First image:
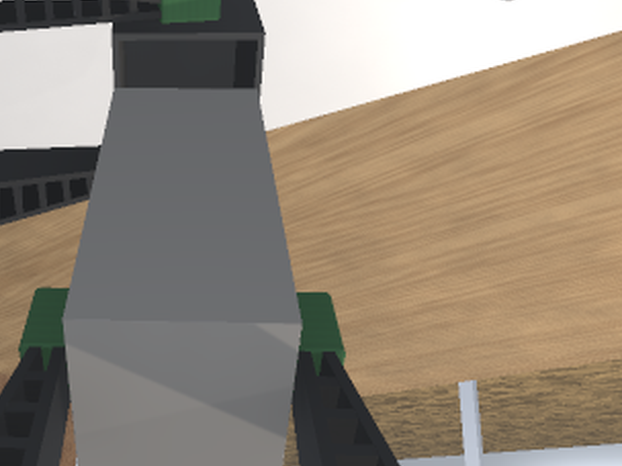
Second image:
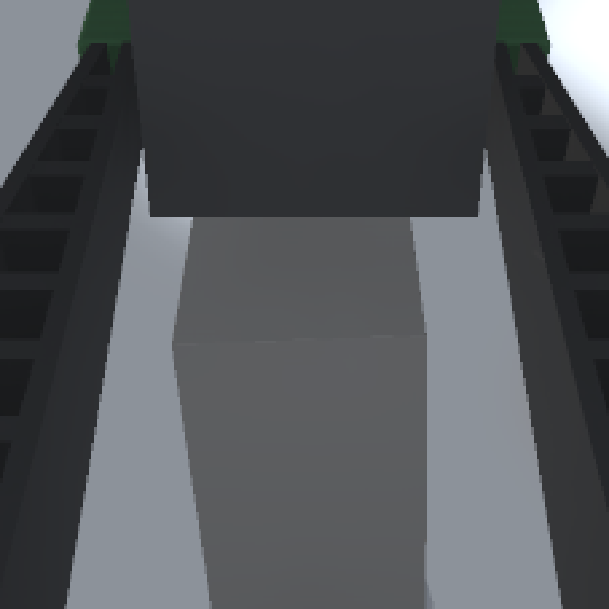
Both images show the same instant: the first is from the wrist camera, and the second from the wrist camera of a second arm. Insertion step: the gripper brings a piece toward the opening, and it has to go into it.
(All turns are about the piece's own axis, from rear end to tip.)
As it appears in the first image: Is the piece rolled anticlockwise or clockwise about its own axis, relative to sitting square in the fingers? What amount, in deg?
0°
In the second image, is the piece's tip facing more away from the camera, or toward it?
toward
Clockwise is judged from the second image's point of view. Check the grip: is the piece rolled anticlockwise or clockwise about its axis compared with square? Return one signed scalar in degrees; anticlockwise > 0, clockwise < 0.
0
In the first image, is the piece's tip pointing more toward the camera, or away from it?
away
